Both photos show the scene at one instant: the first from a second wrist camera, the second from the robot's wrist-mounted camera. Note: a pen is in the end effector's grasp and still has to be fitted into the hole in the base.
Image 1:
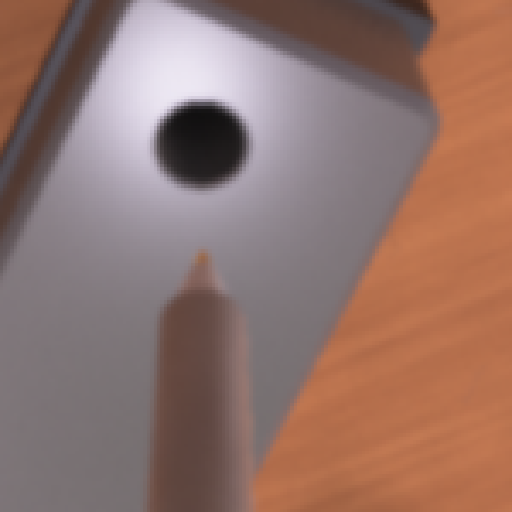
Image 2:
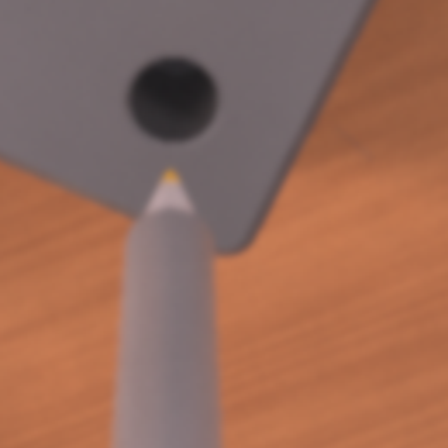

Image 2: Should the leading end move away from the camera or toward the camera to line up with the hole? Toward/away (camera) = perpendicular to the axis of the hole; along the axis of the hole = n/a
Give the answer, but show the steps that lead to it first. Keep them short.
Image 2: leading end at (170, 174), hole at (174, 102)
Image 1: leading end at (202, 254), hole at (201, 144)
Let g be the gap along the axis, d the offset away from image 2's camera, and s the offset to the right in image 2
s ≈ 0.0 mm
In image 2 it looks 6.2 mm out along the axis: 0.31 g + 0.95 d = 6.2
In image 1 it looks 9.5 mm out along the axis: 0.37 g - 0.93 d - 0.06 s = 9.5
Solving: g = 23.1 mm, d = -1.0 mm
Answer: Away
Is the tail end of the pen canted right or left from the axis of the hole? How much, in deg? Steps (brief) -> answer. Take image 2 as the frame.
Leading end at (170, 174)
30 mm back along its center line: (168, 342)
If it were straight, that would be at (162, 326)
The difference has a component of 6.7 px right
At about 14.22 px/mm, that's 6.7 / 14.22 = 0.5 mm
Its tail end leans asin(0.5 / 30) = 1° that way, so its leading end points left
Answer: Right, 1°
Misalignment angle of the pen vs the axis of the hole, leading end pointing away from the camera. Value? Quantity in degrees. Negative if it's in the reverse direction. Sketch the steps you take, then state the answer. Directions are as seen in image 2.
If it were straight, the pen would be seen about 21° from end-on
It's seen about 23° from end-on
Its tail end leans 23 - 21 = 2° away from the camera, so its leading end points toward the camera
Answer: -2
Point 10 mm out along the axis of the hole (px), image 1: (202, 184)
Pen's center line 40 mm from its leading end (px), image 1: (199, 497)
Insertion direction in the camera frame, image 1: [-0.03, -0.28, 0.96]
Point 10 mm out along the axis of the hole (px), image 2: (172, 136)
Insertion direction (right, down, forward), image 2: [0.00, -0.20, 0.98]
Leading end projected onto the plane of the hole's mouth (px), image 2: (174, 92)
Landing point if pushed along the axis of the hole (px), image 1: (200, 154)
